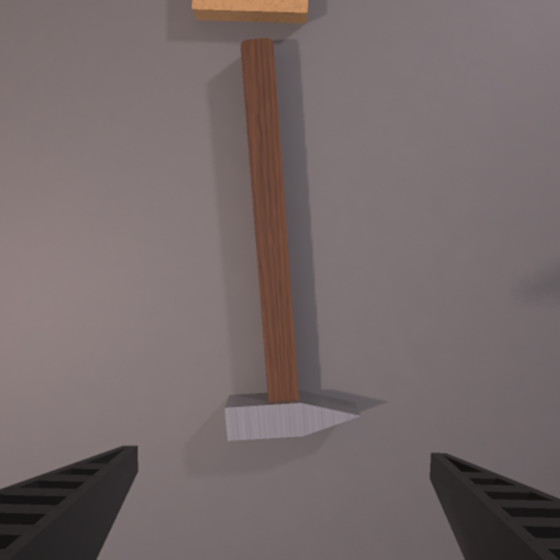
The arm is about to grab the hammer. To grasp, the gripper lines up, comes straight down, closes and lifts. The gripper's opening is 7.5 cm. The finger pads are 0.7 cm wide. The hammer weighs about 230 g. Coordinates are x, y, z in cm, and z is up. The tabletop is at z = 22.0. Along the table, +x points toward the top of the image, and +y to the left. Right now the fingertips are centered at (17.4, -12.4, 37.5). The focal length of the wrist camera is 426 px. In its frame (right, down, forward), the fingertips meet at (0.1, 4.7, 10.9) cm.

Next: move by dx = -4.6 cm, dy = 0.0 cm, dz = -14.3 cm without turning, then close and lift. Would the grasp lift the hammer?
No

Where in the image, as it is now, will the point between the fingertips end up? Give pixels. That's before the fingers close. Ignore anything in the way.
(285, 408)

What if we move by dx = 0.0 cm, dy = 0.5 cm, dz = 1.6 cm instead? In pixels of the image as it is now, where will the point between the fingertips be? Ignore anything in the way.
(260, 500)

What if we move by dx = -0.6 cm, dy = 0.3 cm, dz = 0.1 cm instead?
(270, 486)

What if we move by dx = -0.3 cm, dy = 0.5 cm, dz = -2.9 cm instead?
(270, 423)

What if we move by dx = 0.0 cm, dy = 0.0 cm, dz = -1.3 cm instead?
(283, 437)

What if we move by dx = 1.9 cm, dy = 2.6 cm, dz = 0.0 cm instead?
(182, 388)

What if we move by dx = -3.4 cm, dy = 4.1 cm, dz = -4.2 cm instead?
(171, 488)

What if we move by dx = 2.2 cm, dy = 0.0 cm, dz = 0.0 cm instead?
(283, 380)

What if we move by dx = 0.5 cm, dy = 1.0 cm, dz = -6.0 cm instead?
(260, 370)
